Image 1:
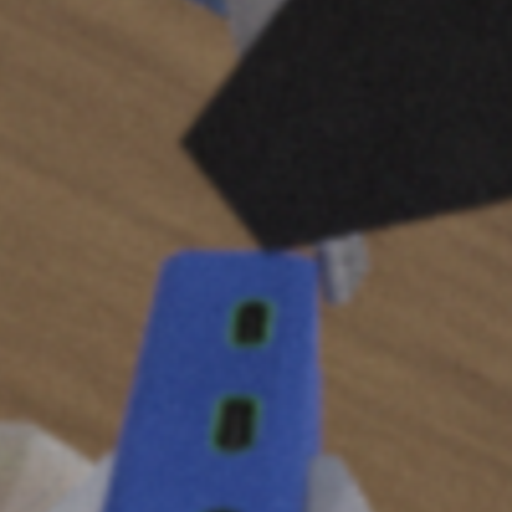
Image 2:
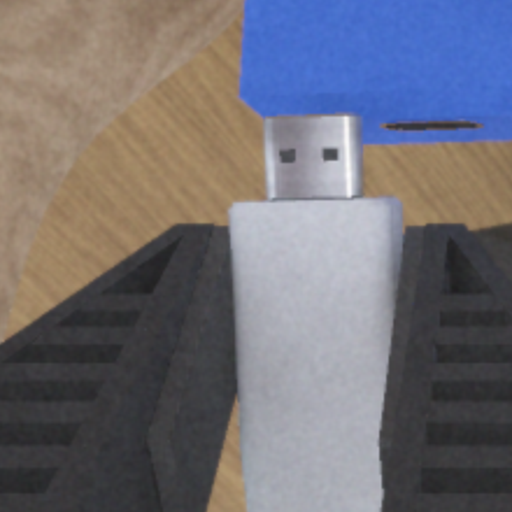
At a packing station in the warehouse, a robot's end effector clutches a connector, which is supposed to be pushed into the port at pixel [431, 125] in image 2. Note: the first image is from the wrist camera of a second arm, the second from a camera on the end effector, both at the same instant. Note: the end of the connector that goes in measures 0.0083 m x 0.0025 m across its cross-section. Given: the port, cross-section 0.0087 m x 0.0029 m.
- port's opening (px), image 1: (251, 323)
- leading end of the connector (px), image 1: (346, 284)
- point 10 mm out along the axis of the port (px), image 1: (248, 219)
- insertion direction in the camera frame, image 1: [0.00, 0.92, 0.40]
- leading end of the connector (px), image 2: (312, 114)
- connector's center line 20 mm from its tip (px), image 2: (322, 355)
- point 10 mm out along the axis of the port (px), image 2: (425, 241)
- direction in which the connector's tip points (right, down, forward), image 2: [-0.03, -1.00, -0.08]
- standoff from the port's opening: 0.5 mm
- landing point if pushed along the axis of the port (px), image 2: (312, 109)
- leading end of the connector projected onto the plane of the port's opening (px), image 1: (346, 288)
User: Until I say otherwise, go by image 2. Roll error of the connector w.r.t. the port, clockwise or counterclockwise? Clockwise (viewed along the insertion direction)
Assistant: clockwise
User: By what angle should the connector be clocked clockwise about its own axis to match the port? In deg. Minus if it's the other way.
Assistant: -13.4
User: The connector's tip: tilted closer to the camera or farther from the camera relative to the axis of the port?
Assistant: closer
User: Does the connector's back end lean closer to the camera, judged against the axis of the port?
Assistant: no
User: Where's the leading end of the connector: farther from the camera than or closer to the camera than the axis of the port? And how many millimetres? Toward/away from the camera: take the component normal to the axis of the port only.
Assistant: 3.8 mm closer
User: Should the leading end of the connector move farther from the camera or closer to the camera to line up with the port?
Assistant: farther
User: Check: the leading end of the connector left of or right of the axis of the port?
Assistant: left
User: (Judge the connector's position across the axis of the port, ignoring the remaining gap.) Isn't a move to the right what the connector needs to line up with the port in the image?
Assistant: Yes
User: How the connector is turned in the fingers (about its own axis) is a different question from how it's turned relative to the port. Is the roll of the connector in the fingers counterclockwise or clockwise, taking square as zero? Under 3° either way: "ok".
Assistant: counterclockwise
